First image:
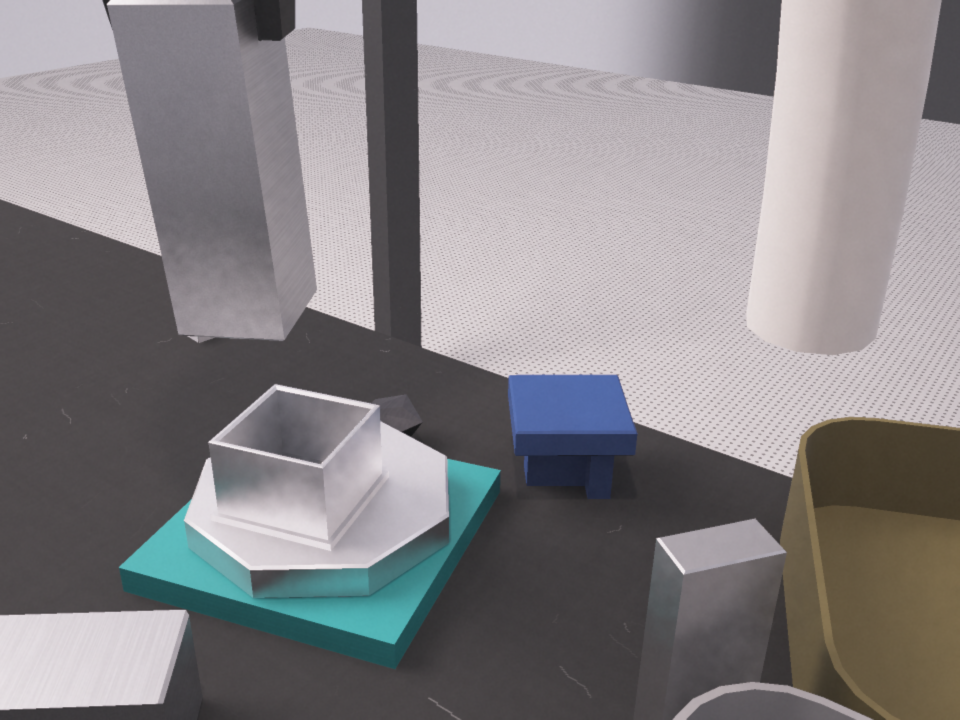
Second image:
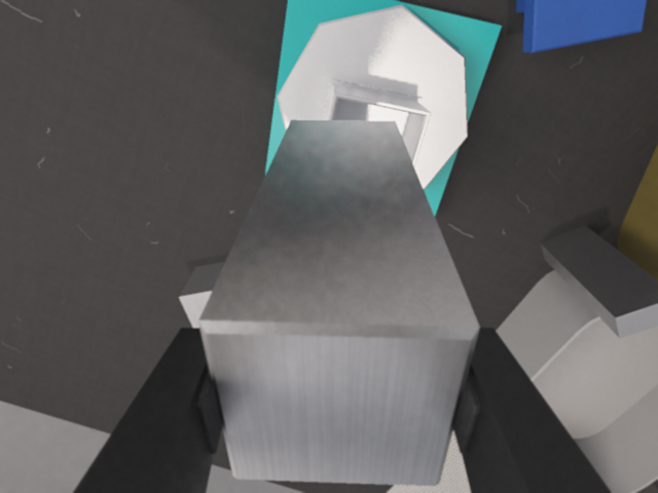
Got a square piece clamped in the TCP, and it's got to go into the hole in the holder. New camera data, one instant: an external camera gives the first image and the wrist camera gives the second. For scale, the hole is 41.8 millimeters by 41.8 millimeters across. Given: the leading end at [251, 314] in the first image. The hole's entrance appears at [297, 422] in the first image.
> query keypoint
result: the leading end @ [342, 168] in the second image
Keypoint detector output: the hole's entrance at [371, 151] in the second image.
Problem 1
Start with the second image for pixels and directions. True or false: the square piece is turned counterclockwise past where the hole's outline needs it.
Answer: True

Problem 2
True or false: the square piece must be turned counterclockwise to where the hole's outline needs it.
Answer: False

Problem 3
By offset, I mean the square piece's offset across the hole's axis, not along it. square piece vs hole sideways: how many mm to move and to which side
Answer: 15.3 mm, right

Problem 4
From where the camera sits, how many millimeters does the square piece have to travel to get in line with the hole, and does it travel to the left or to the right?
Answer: 15.3 mm, to the right

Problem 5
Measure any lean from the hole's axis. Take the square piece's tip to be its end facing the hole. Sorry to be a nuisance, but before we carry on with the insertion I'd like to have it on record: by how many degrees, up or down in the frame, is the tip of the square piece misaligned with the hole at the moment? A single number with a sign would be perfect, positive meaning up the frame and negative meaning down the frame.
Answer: +3°

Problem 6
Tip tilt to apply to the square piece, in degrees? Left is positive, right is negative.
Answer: +2°

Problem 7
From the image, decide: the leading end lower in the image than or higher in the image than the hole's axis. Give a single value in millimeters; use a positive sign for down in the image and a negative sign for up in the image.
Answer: -4.0

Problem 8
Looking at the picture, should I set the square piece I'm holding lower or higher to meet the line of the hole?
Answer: lower
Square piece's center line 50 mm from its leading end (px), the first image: [228, 182]
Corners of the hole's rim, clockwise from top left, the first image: [217, 439], [276, 387], [371, 406], [319, 462]
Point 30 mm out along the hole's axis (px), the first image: [290, 351]
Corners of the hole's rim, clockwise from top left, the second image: [337, 98], [425, 116], [400, 198], [321, 183]
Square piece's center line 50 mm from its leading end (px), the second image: [340, 230]
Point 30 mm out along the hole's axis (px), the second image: [377, 169]
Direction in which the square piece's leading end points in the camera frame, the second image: [0.04, -0.52, 0.85]
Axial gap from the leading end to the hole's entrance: 41.8 mm
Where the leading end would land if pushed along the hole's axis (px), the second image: [339, 143]
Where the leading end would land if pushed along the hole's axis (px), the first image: [261, 413]

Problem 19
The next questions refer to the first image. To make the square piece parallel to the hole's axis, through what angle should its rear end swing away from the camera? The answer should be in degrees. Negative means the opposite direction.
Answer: 2

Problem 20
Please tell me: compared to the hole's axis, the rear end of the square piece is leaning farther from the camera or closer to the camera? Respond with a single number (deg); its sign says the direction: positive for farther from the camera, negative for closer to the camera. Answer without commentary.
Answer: -2
